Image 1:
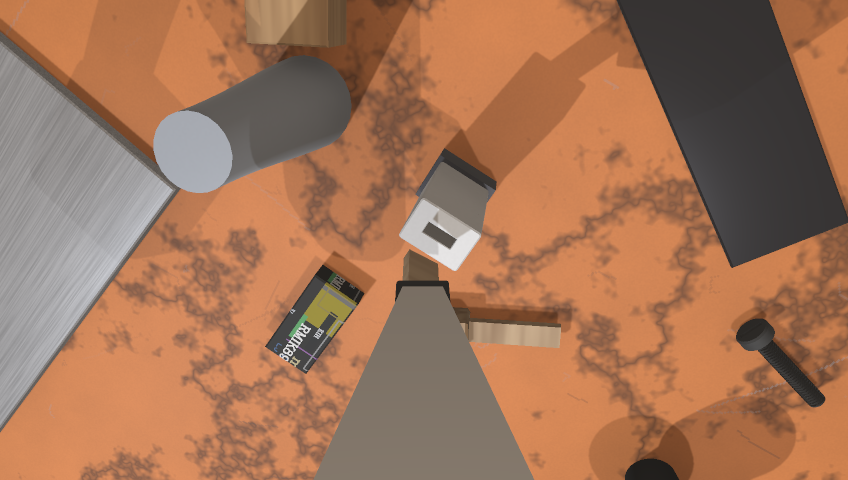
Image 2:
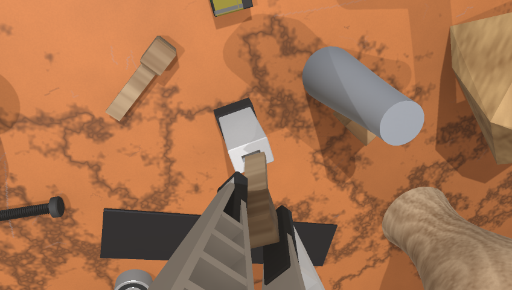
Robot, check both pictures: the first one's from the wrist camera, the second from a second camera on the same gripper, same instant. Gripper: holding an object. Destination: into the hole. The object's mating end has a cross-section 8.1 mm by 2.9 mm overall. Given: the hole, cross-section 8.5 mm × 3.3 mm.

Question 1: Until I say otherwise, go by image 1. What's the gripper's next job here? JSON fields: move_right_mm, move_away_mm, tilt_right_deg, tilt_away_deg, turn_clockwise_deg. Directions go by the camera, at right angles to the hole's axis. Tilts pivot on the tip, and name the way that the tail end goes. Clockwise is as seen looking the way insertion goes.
{"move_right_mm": 2.2, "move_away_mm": -4.1, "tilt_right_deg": -10, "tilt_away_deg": -3, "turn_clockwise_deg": 0}

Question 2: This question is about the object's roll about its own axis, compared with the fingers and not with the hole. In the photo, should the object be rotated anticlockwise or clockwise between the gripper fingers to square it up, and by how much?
It should be rotated 31° anticlockwise between the fingers.

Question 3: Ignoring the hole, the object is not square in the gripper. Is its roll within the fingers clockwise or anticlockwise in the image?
Clockwise
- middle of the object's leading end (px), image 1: x=420, y=260
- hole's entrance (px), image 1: x=439, y=235
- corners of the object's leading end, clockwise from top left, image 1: x=409, y=249, x=438, y=263, x=432, y=272, x=403, y=258
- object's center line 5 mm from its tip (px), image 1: x=420, y=271
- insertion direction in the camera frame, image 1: [0.15, -0.35, 0.92]
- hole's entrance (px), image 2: x=251, y=156
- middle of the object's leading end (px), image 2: x=255, y=157
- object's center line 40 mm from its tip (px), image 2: x=256, y=220
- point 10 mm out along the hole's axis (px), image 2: x=256, y=167
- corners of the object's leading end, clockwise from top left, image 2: x=245, y=156, x=264, y=151, x=266, y=157, x=247, y=162
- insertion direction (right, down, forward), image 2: [-0.19, -0.42, 0.89]
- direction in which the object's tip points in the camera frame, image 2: [0.00, -0.46, 0.89]
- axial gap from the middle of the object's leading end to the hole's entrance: 9.9 mm
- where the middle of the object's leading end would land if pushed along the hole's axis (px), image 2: x=251, y=146
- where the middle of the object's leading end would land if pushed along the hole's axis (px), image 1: x=426, y=246

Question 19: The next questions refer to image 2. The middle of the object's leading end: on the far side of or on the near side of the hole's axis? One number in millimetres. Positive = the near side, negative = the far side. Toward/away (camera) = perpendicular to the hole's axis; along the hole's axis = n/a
4.4

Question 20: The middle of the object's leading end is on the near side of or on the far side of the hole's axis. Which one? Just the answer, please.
near side
